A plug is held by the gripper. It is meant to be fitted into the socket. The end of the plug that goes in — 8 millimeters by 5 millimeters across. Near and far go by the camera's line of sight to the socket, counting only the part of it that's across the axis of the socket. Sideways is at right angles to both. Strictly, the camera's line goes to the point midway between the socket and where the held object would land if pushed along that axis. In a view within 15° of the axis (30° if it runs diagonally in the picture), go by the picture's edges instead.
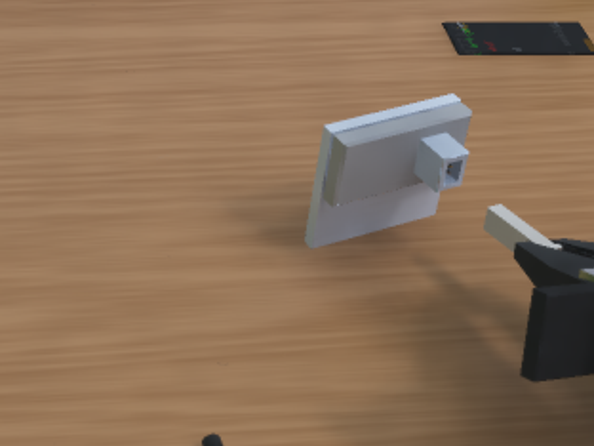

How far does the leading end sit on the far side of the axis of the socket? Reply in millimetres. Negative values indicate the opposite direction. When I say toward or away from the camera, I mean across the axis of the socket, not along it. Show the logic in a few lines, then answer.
Leading end at x=491, y=216, socket at x=453, y=172
Gap along the axis ≈ 15.6 mm
Pushed straight in, it lands at x=460, y=188
Its miss has a component of 16.2 px away from the camera
Scale that way ≈ 1.93 px/mm
Offset = 16.2 / 1.93 = 8.4 mm
=> +8.4
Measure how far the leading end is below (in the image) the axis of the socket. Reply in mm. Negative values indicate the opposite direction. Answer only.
+2.3
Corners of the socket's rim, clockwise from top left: x=448, y=163, x=462, y=159, x=457, y=181, x=443, y=185
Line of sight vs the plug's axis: 52°
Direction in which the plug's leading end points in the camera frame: [-0.41, -0.49, 0.77]
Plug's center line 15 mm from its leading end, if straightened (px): x=522, y=243
